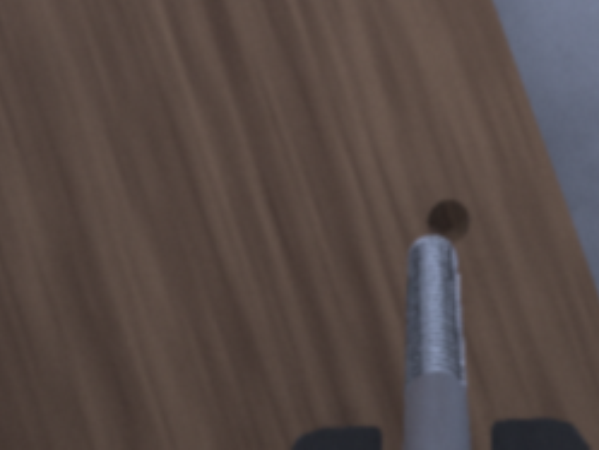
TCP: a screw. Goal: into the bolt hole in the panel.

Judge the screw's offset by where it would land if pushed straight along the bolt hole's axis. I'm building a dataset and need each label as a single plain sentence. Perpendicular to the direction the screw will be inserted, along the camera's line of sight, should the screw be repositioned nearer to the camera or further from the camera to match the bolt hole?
It should be repositioned further from the camera.
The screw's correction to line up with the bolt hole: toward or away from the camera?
Away
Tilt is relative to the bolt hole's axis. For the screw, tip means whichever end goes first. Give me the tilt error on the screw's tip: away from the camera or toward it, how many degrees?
Toward the camera, 9.8°
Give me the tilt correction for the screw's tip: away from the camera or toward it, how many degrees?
Away from the camera, 9.8°
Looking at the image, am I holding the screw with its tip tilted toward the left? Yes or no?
No
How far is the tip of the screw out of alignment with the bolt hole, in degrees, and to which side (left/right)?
5.7 degrees, right
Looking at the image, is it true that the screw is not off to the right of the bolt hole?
Yes
